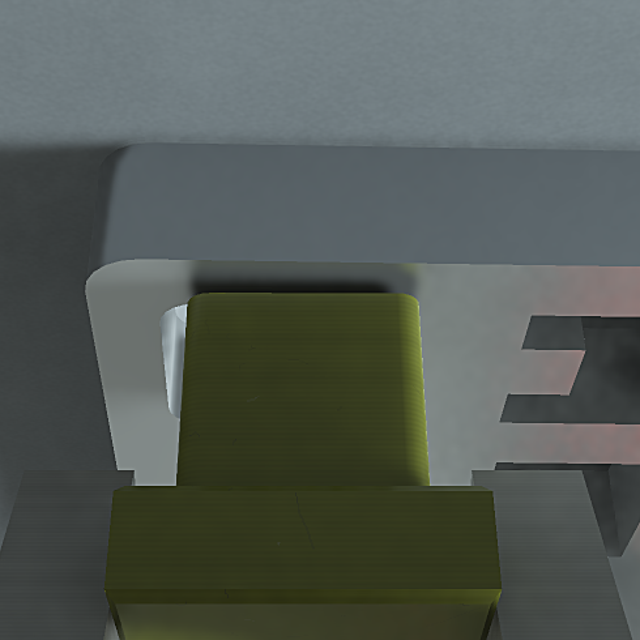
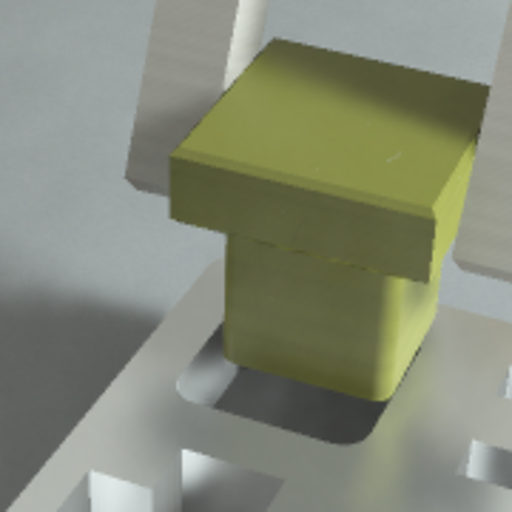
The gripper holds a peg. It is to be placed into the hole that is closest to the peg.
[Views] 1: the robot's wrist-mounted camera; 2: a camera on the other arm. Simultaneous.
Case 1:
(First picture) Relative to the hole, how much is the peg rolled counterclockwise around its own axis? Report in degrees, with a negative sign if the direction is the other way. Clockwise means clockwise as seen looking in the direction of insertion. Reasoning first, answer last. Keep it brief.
Across its leading end, its midline runs from (192, 352) to (413, 352)
Matched to the hole, that would run from (192, 350) to (412, 353)
So it's rolled about 2° counterclockwise
Answer: 2
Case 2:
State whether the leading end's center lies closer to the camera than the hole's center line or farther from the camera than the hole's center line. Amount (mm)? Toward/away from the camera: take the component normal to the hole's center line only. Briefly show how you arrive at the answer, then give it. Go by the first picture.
The first picture: leading end at (303, 352), hole at (285, 369)
The second picture: leading end at (331, 332), hole at (300, 364)
Let g be the gap along the axis, d the offset away from the first picture's camera, and s the offset to the right in the first picture
s ≈ 2.1 mm
In the first picture it looks -2.0 mm out along the axis: 0.87 g + 0.49 d = -2.0
In the second picture it looks 5.0 mm out along the axis: 0.79 g - 0.58 d - 0.2 s = 5.0
Solving: g = 1.7 mm, d = -7.1 mm
Answer: Closer, 7.1 mm
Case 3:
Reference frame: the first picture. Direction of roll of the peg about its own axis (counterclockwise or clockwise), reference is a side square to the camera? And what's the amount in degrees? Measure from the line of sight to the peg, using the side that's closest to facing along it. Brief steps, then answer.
Across its leading end, its midline runs from (192, 352) to (413, 352)
Square to the camera, that would run from (192, 352) to (413, 352)
So it's rolled about 0°
Answer: 0°
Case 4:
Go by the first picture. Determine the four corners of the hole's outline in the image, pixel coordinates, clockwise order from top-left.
(157, 303), (416, 307), (395, 426), (170, 423)
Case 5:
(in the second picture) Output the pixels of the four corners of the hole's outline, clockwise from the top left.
(248, 287), (428, 336), (359, 451), (165, 394)
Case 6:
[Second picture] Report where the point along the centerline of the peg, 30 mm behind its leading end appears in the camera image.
(344, 156)
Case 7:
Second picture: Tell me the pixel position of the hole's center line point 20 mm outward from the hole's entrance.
(307, 250)
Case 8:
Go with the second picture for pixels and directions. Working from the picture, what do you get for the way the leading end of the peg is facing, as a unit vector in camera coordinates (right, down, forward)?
[-0.06, 0.76, 0.65]
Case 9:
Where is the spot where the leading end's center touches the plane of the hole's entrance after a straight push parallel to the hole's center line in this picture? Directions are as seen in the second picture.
(331, 341)
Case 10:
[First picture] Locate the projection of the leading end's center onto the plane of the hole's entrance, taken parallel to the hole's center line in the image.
(303, 339)
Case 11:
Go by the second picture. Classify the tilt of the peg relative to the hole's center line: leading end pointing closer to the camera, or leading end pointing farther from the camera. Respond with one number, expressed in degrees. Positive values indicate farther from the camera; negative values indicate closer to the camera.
0
